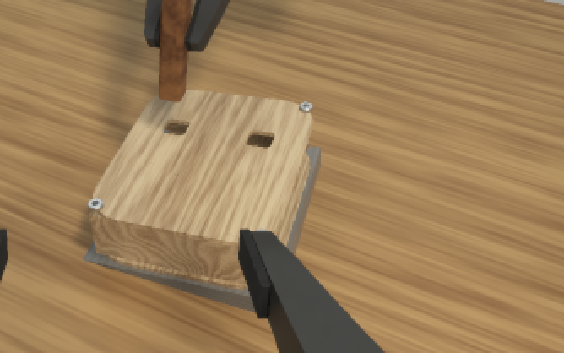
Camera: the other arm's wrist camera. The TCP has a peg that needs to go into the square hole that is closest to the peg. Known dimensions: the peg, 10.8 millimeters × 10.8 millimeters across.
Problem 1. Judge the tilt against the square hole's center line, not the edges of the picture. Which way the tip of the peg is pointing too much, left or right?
It points too much to the left.
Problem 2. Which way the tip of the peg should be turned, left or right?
It should be turned to the right.
